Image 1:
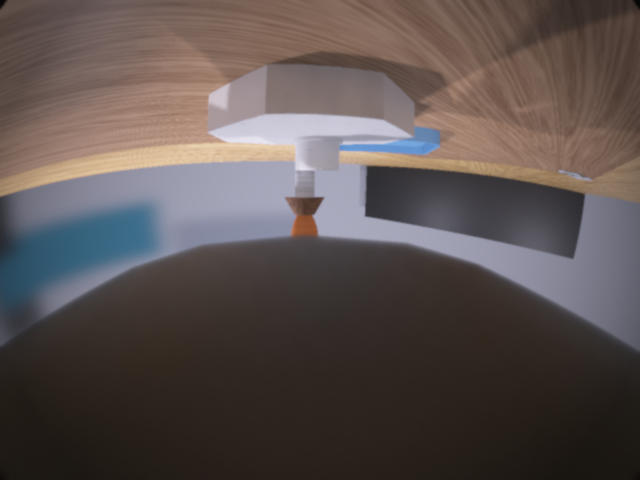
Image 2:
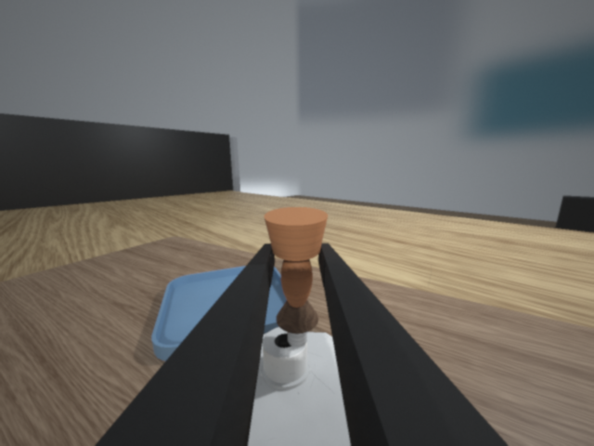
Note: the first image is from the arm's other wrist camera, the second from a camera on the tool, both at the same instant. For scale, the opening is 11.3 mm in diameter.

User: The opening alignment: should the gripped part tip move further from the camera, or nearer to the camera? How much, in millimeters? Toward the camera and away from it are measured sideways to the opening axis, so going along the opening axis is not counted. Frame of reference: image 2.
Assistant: Further, 0.5 mm

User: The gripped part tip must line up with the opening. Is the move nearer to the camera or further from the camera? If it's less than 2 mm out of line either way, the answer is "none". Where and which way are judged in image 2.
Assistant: none

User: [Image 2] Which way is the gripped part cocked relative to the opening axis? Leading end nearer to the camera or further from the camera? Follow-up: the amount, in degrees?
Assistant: Further, 5°

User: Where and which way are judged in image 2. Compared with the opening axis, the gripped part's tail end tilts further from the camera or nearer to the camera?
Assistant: Nearer

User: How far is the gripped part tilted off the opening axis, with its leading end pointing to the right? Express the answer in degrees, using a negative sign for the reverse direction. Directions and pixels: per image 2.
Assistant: 0
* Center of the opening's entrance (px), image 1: (317, 170)
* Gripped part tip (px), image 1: (304, 171)
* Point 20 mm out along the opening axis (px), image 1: (316, 205)
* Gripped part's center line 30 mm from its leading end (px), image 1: (304, 224)
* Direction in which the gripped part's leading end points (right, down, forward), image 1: [0.00, -0.98, -0.19]
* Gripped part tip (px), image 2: (297, 339)
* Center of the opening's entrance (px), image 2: (284, 340)
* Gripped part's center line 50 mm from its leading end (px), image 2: (296, 257)
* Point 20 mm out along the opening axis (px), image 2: (283, 308)
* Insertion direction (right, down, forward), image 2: [0.01, 0.97, 0.23]
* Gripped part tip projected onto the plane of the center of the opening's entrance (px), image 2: (297, 340)
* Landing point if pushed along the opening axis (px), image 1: (304, 170)

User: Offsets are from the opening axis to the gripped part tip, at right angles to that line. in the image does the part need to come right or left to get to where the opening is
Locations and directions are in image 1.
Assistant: right

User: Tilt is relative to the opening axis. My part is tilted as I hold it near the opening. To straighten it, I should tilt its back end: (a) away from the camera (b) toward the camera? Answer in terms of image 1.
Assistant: a

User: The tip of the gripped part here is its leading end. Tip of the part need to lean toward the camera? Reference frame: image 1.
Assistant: Yes
